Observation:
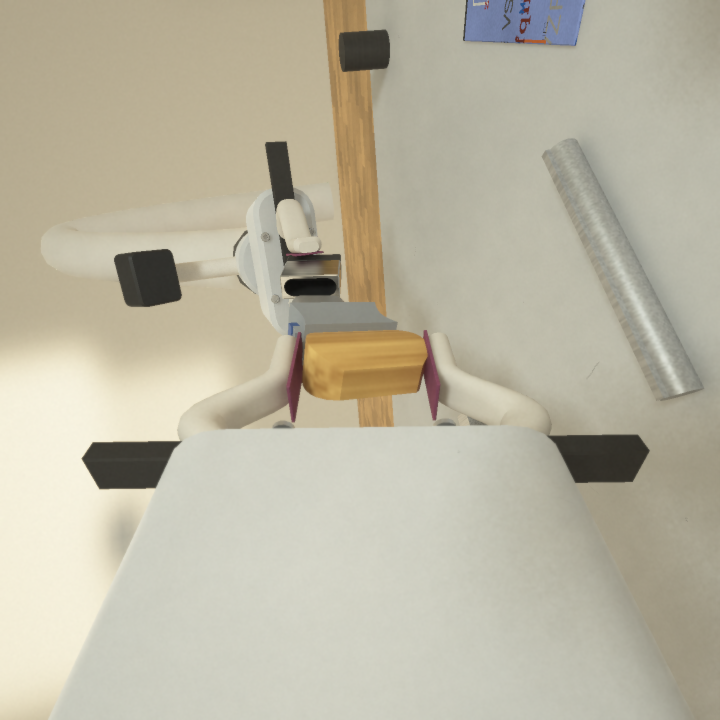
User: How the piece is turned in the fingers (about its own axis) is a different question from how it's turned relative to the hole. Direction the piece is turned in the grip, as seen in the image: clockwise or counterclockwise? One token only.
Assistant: clockwise
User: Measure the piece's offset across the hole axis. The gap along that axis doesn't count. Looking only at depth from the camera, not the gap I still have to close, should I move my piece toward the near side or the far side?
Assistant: Toward the near side.
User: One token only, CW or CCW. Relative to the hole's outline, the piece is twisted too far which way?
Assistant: CW
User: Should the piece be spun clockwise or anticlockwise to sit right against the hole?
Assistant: anticlockwise
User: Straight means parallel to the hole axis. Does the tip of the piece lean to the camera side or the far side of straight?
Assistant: It leans to the far side, by 7°.
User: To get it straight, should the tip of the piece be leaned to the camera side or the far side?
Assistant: Lean it 7° to the camera side.
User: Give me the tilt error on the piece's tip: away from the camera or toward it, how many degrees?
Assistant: Away from the camera, 7°
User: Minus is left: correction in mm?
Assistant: -3.9 mm
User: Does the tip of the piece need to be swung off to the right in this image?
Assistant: Yes.
